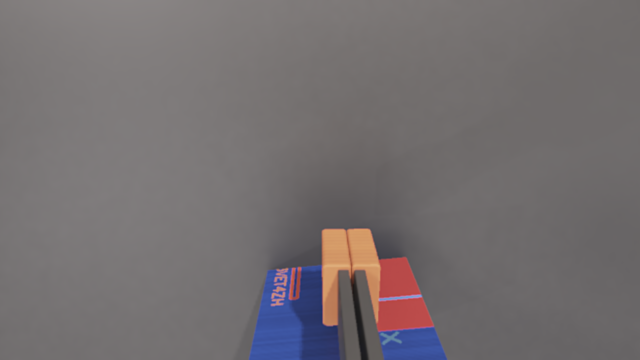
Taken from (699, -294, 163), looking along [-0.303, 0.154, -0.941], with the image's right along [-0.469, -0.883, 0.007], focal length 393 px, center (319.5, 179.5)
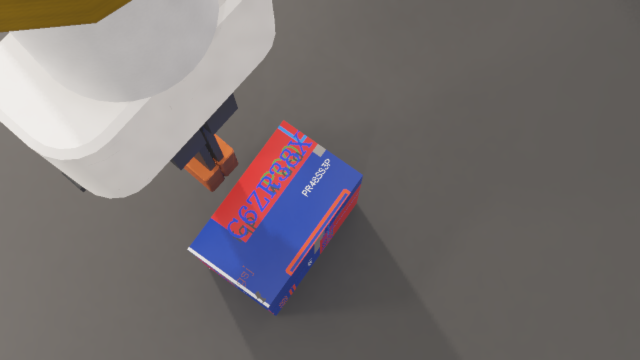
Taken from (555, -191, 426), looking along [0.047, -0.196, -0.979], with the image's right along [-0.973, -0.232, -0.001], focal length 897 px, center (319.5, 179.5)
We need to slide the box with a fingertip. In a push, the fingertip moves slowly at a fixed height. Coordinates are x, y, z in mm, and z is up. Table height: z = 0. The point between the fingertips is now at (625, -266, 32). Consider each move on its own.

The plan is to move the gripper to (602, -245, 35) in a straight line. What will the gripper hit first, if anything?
The box

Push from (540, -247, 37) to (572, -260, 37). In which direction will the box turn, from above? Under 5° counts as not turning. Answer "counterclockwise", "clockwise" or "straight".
counterclockwise

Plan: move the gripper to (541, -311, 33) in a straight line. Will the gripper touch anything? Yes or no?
Yes

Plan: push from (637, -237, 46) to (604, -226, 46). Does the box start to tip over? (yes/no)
no

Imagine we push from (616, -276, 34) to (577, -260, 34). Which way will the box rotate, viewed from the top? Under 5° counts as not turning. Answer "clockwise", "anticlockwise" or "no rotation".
clockwise

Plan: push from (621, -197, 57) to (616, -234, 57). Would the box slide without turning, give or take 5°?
No.

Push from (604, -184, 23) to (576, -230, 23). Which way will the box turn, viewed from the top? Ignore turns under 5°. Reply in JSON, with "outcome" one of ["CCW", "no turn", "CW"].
{"outcome": "CCW"}

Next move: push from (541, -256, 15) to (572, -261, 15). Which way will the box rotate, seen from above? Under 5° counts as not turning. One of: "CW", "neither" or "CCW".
CCW
